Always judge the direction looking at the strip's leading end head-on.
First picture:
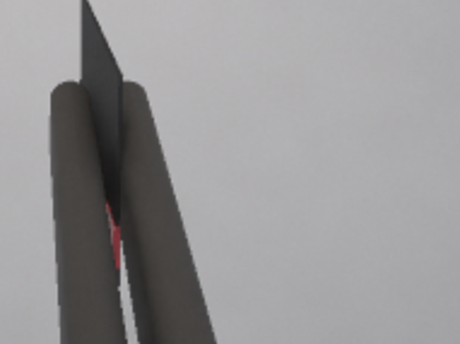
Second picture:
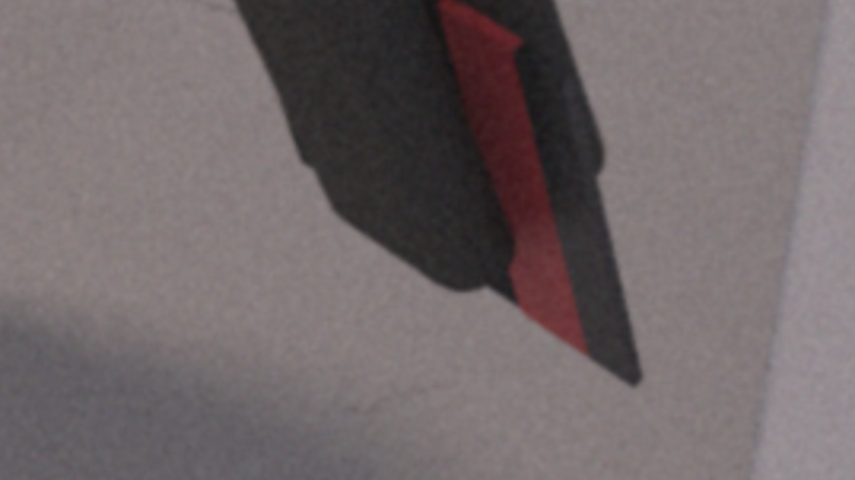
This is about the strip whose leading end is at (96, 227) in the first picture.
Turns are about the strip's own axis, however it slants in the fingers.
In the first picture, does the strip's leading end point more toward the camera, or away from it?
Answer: away
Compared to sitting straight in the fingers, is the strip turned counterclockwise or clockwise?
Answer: clockwise
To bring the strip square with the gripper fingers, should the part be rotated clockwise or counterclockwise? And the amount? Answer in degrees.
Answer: 6 degrees counterclockwise
